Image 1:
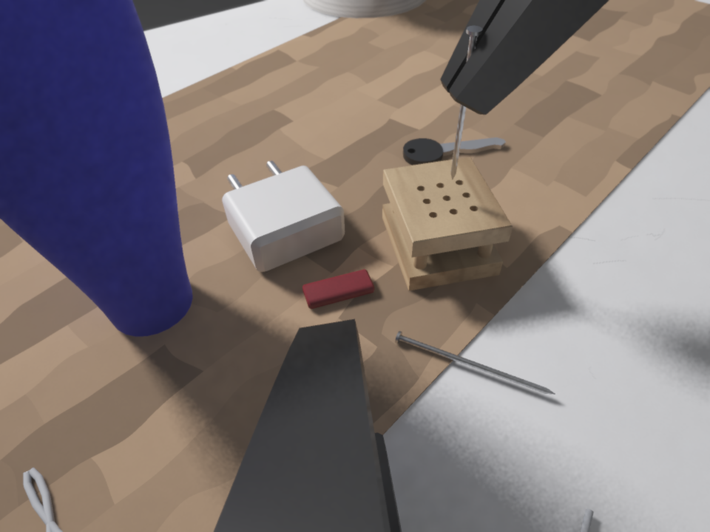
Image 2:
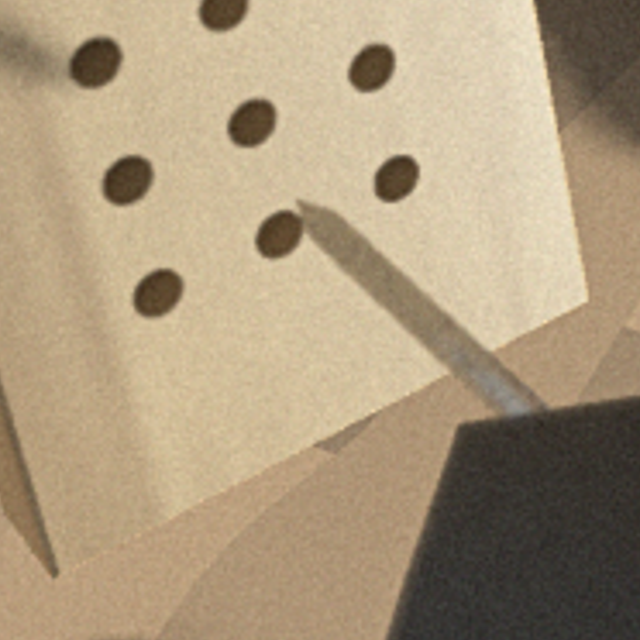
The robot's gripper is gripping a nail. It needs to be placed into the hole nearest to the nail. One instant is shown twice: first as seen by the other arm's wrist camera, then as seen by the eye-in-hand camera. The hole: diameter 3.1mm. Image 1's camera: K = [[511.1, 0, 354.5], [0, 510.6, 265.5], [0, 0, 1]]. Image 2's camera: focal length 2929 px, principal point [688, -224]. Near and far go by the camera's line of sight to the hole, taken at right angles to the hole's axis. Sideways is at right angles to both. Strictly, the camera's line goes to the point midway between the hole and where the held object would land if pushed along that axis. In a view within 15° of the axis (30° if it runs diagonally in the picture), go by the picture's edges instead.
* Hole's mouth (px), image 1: [446, 198]
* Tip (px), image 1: [452, 179]
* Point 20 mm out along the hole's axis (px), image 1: [453, 153]
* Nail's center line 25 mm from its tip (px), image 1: [461, 118]
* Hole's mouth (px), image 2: [252, 123]
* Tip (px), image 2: [297, 201]
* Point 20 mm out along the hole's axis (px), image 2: [426, 281]
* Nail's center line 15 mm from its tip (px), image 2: [434, 328]
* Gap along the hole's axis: 8 mm
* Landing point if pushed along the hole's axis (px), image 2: [232, 140]
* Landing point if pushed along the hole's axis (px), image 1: [449, 196]
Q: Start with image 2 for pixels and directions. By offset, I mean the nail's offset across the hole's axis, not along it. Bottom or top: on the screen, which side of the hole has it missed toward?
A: bottom
